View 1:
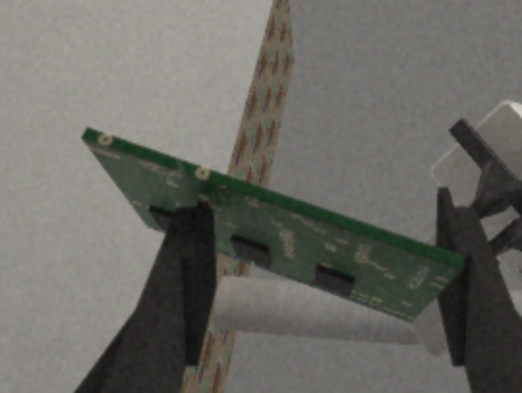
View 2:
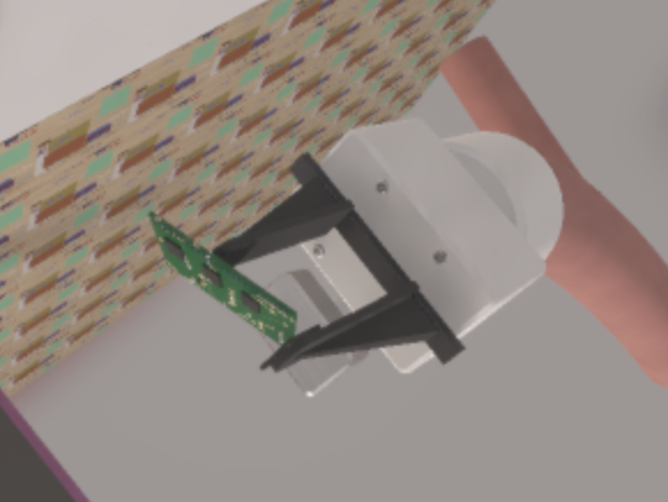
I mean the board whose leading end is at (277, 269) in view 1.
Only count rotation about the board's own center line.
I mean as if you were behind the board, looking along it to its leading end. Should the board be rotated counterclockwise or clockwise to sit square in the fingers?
Counterclockwise
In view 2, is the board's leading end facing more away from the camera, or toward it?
Toward
